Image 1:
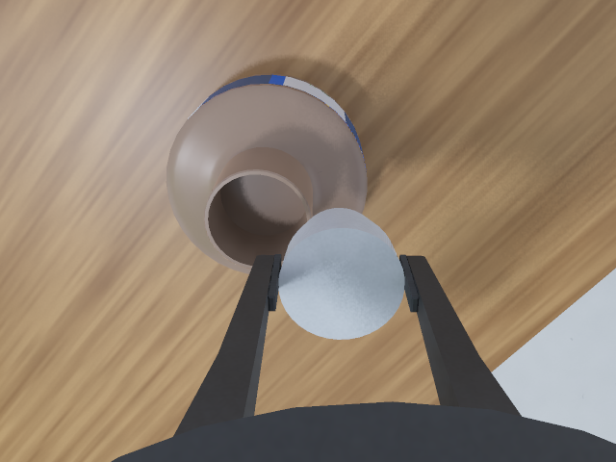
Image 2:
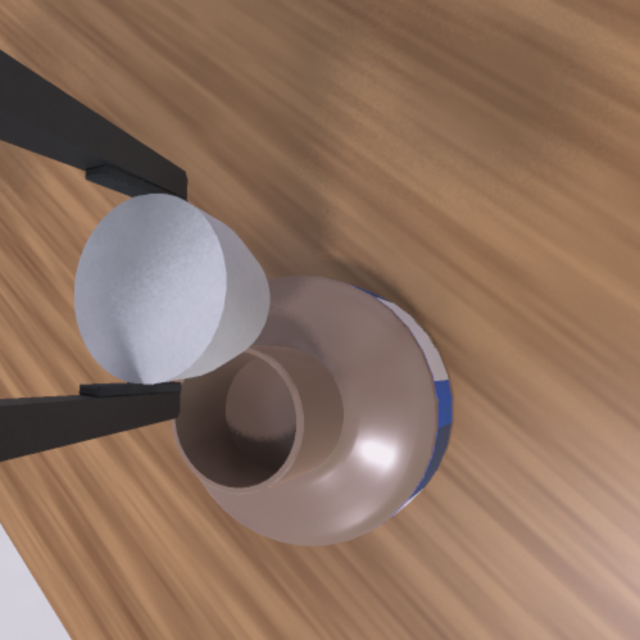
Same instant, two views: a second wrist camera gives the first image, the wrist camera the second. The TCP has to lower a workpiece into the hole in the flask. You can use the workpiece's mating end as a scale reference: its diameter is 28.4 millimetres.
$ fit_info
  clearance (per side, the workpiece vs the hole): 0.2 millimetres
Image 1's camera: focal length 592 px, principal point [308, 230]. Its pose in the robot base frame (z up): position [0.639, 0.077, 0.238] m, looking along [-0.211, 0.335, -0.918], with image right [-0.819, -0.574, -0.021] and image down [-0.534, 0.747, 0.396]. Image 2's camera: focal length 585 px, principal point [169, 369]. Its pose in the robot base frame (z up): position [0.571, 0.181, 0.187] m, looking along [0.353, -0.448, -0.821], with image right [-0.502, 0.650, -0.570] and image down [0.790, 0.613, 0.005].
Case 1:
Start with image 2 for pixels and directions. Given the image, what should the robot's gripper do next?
Shift the workpiece 23 mm toward the bottom of the picture and 3 mm to the far side. Then guide it straight in.
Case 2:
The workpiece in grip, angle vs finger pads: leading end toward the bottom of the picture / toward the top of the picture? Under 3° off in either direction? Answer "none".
none
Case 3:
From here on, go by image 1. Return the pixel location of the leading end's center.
[338, 245]
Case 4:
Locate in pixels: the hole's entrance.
[257, 221]
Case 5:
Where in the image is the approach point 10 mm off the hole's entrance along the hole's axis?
[253, 235]
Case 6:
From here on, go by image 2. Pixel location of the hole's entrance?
[231, 419]
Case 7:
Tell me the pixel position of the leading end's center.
[216, 302]
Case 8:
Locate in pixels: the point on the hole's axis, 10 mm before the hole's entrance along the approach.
[207, 422]
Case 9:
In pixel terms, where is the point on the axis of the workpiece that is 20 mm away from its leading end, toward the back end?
[154, 291]
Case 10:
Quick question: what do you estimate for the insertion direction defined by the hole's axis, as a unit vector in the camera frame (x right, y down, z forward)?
[0.57, 0.00, 0.82]
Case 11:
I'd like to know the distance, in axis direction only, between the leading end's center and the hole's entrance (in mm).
12 mm
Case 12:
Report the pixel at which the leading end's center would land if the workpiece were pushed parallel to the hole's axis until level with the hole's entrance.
[244, 307]
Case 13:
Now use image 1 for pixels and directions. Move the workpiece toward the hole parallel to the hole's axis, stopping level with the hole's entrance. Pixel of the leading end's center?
[337, 228]
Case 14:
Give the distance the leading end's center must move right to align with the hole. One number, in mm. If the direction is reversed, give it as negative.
-23
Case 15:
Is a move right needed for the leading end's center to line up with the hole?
no
